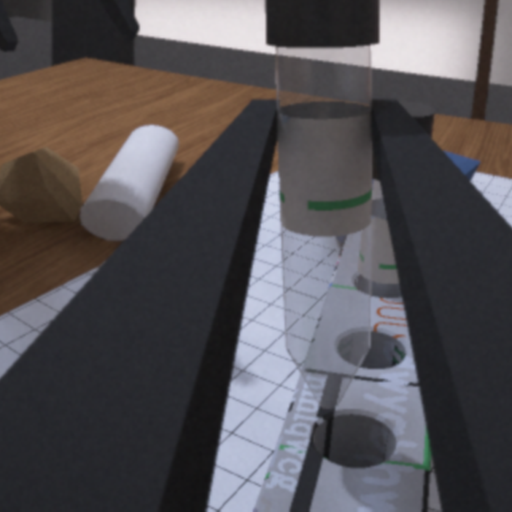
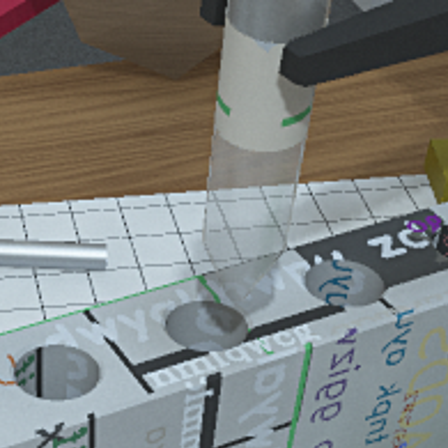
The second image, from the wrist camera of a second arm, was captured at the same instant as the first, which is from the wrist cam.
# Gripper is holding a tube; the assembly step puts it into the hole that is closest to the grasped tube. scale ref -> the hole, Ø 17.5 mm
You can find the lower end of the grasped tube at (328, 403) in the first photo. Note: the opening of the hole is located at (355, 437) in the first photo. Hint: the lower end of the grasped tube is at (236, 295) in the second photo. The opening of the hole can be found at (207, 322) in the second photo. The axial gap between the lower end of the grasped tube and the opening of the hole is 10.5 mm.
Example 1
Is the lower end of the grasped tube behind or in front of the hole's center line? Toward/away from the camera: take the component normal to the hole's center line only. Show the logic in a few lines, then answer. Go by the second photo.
The second photo: tip at (236, 295), hole at (207, 322)
The first photo: tip at (328, 403), hole at (355, 437)
Let g be the gap along the axis, d the offset away from the second photo's camera, and s the offset to the right in the second photo
s ≈ 5.2 mm
In the second photo it looks 6.0 mm out along the axis: 0.79 g + 0.61 d - 0.01 s = 6.0
In the first photo it looks 6.4 mm out along the axis: 0.73 g - 0.41 d - 0.55 s = 6.4
Solving: g = 10.6 mm, d = -3.8 mm
Answer: In front
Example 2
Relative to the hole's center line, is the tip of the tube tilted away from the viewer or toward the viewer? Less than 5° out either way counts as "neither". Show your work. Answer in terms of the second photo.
If it were straight, the tube would be seen about 54° from end-on
It's seen about 47° from end-on
Its upper end leans 54 - 47 = 7° toward the viewer, so its tip points away from the viewer
Answer: Away
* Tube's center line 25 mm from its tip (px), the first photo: (327, 296)
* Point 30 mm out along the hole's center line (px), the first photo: (370, 324)
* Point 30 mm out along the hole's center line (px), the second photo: (221, 197)
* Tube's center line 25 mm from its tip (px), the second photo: (250, 194)
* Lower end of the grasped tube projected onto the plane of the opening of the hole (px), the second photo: (230, 336)
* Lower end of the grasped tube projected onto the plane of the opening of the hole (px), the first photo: (324, 439)
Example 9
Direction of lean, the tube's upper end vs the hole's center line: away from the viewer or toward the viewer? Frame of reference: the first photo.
Away
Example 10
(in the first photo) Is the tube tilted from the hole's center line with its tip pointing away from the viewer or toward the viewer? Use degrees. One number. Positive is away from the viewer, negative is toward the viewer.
-4
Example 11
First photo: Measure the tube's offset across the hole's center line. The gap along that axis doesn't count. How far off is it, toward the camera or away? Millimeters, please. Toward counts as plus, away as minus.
+1.7 mm
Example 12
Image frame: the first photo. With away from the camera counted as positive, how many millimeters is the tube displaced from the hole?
-1.7 mm
